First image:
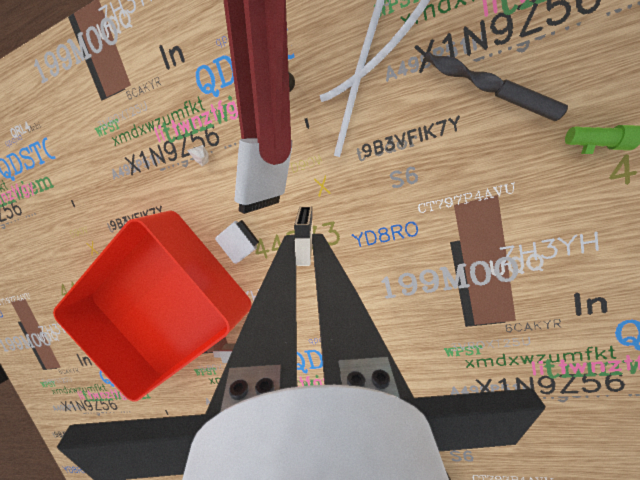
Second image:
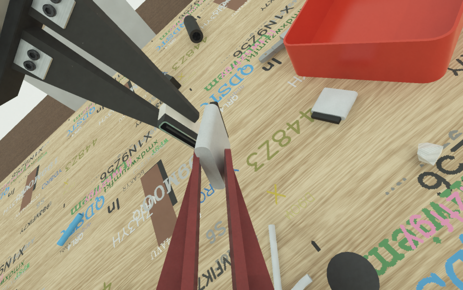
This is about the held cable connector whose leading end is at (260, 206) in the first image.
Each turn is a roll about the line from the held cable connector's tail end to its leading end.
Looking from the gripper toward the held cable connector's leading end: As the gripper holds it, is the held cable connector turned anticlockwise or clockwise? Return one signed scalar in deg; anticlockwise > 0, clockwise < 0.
15
